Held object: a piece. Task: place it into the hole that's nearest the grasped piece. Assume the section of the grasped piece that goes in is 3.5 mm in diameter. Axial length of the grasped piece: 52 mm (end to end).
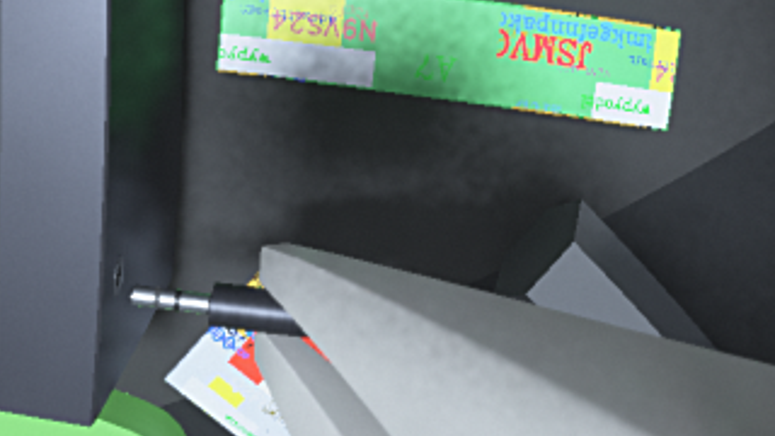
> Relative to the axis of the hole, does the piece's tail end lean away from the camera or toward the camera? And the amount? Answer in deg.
0 degrees

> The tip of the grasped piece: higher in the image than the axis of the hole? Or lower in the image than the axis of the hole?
Lower

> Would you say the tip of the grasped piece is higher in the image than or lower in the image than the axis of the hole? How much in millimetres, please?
Lower, 2.9 mm

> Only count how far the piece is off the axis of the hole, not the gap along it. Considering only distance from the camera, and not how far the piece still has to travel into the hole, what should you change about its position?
Move it farther from the camera
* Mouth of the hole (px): (118, 276)
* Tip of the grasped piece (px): (131, 294)
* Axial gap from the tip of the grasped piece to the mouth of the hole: 3.5 mm
